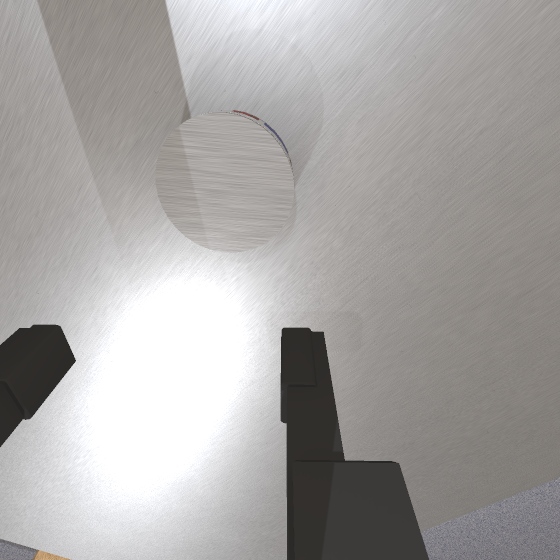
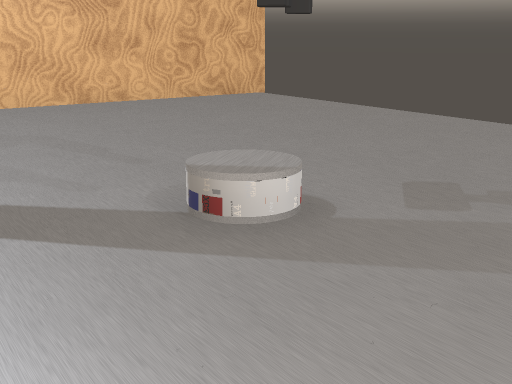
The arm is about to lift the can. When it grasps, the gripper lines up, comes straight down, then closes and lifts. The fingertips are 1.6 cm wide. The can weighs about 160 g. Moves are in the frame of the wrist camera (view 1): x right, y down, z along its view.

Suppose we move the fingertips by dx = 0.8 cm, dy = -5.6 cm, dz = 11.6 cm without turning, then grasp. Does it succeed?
No

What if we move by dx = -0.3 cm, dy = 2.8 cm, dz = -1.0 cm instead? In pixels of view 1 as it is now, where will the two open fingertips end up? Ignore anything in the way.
(42, 430) and (273, 433)

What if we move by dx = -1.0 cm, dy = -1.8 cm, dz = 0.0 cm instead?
(44, 297) and (255, 299)
